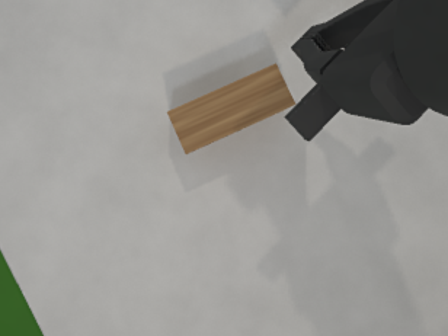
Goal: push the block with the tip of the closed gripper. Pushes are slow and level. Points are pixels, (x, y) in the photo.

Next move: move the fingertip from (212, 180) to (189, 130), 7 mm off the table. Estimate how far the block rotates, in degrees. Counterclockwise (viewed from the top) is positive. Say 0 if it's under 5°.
-29
